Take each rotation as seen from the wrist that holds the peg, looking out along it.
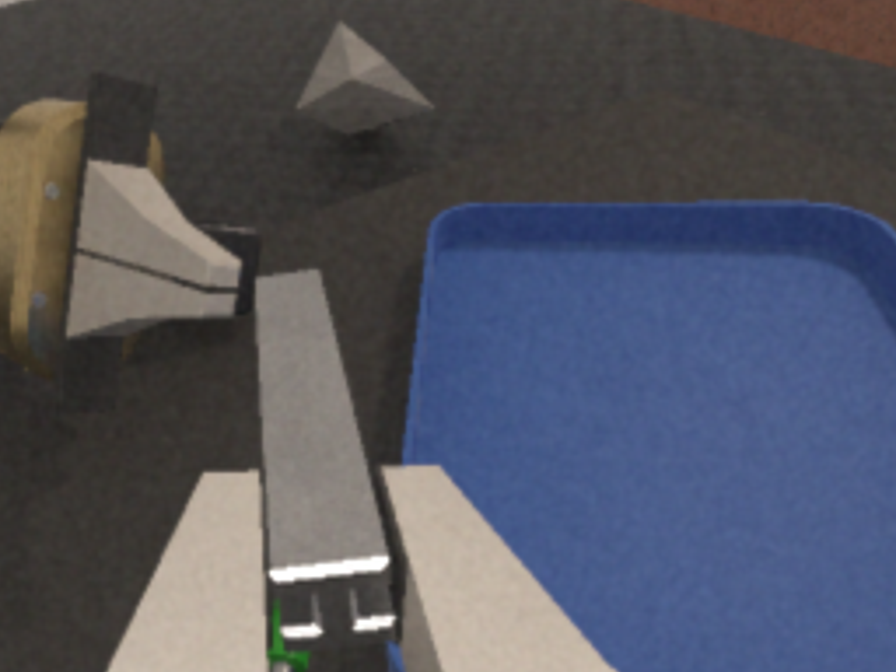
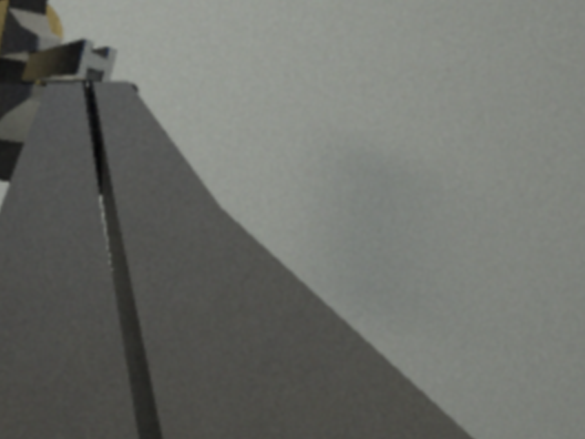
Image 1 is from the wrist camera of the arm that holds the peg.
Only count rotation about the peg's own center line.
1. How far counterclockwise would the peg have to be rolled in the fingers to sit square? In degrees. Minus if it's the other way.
-7
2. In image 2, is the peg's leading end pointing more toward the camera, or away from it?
Toward
